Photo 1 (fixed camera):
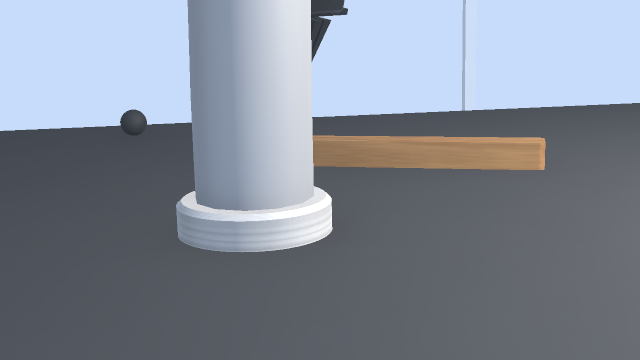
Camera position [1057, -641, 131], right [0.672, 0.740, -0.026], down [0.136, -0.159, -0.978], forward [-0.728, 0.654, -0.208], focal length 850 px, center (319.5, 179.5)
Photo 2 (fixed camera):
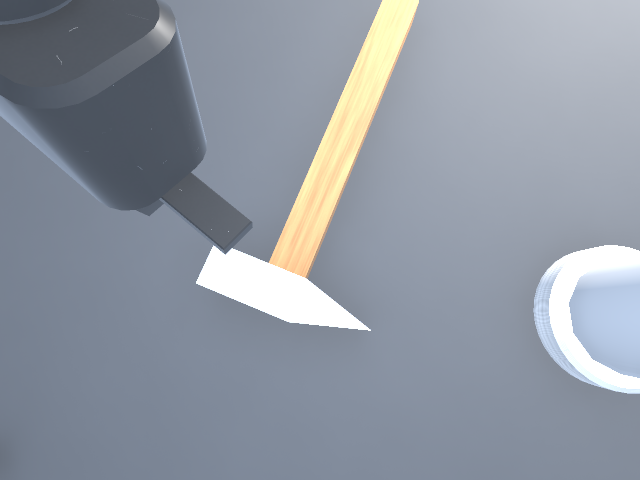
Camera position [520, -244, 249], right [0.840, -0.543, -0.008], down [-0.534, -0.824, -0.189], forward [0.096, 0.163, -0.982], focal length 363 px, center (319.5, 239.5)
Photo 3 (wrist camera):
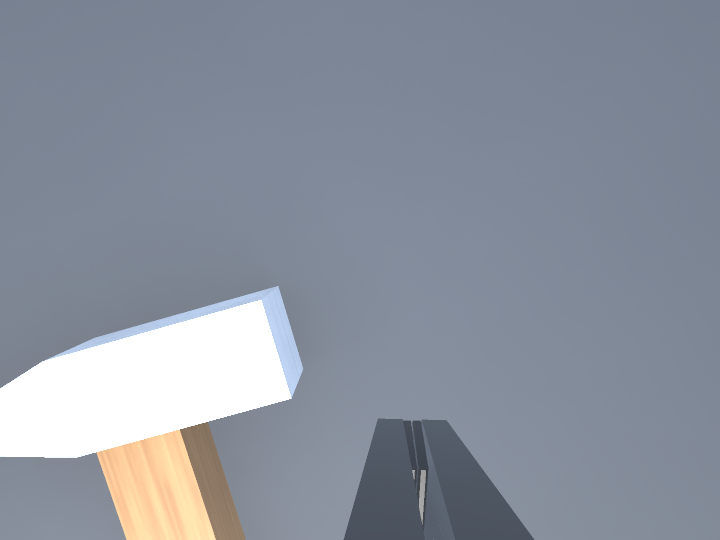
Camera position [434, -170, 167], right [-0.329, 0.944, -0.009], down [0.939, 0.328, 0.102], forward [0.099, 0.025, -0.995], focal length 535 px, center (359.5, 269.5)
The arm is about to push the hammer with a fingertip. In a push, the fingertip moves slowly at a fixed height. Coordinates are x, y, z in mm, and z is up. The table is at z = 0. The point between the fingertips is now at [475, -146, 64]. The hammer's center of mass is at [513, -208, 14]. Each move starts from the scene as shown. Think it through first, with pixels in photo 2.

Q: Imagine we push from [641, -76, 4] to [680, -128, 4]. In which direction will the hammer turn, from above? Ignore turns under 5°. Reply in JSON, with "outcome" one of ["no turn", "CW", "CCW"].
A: Center of mass: [283, 269]
Path: [336, 35] to [416, 61]
Looking along the push, its line passes 182 mm left of the center of mass.
Pushing on the left turns it clockwise.
Answer: {"outcome": "CW"}

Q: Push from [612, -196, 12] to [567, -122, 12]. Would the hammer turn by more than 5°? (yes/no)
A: Center of mass: [283, 269]
Path: [396, 175] to [285, 125]
Looking along the push, its line passes 91 mm right of the center of mass.
Pushing on the right turns it counterclockwise.
Answer: yes
